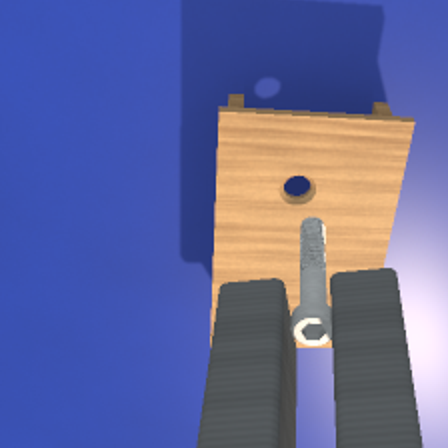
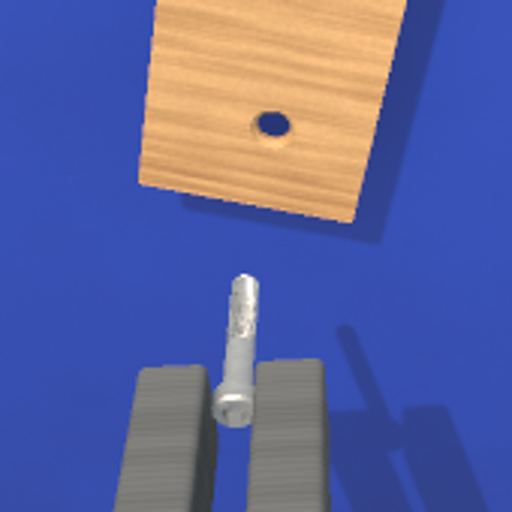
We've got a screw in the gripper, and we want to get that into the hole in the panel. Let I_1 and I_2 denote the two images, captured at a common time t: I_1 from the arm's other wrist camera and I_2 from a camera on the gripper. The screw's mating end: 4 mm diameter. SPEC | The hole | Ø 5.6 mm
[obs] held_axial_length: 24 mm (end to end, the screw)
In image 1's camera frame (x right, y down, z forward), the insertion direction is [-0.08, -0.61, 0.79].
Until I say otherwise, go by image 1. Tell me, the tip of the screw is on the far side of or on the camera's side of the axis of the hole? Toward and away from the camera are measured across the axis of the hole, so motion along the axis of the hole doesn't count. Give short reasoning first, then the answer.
Image 1: tip at (312, 225), hole at (297, 189)
Image 2: tip at (245, 284), hole at (272, 129)
Let g be the gap along the axis, d the offset away from image 1's camera, and s the offset to the right in image 1
s ≈ 1.6 mm
In image 1 it looks 6.1 mm out along the axis: 0.55 g + 0.84 d - 0.01 s = 6.1
In image 2 it looks 23.2 mm out along the axis: 0.58 g - 0.79 d + 0.21 s = 23.2
Solving: g = 26.1 mm, d = -9.8 mm
Answer: camera's side
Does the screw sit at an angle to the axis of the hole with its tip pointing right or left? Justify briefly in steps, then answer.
Tip at (312, 225)
20 mm back along its center line: (313, 309)
If it were straight, that would be at (325, 308)
The difference has a component of 12.5 px left
At about 7.07 px/mm, that's 12.5 / 7.07 = 1.8 mm
Its tail end leans asin(1.8 / 20) = 5° that way, so its tip points right
Answer: right
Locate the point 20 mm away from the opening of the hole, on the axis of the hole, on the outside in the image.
(306, 251)
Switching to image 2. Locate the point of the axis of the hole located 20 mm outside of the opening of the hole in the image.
(256, 206)
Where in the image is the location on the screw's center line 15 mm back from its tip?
(239, 359)
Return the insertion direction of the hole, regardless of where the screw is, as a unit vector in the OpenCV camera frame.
[0.04, -0.55, 0.83]
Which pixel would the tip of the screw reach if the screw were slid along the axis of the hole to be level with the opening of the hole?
(268, 177)
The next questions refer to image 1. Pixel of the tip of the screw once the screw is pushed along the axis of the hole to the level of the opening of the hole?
(299, 146)
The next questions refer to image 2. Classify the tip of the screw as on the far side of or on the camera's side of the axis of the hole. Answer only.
far side
